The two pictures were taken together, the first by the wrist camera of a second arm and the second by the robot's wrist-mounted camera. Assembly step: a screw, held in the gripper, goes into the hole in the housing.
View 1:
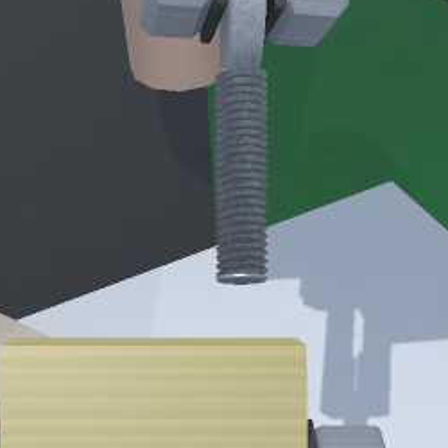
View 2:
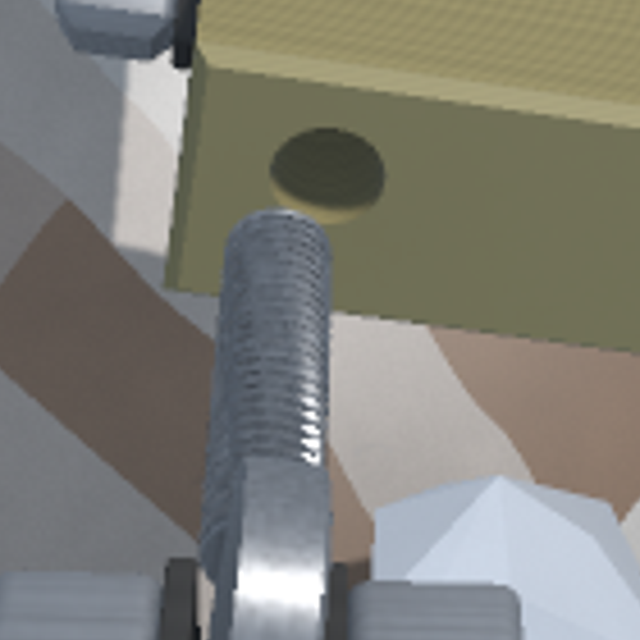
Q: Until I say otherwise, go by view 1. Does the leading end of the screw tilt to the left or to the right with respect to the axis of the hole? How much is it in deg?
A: 0.0 deg

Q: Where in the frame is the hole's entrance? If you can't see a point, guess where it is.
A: (219, 341)

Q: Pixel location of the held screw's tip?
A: (241, 281)

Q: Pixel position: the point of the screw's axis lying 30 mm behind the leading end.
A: (240, 18)

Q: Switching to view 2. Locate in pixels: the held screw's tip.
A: (278, 248)

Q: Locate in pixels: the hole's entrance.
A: (327, 177)

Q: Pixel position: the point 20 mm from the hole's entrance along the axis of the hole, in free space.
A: (320, 412)

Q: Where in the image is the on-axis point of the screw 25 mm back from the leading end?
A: (259, 585)

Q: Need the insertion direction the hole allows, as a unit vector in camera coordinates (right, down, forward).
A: [0.04, -0.69, 0.72]

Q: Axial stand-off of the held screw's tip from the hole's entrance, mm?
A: 6.8 mm

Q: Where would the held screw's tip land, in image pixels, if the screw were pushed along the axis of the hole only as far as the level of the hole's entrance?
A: (282, 176)

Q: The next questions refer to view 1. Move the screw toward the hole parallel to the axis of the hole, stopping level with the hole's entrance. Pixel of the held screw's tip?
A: (242, 341)

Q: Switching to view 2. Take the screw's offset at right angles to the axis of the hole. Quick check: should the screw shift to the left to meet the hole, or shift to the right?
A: It should shift to the right.
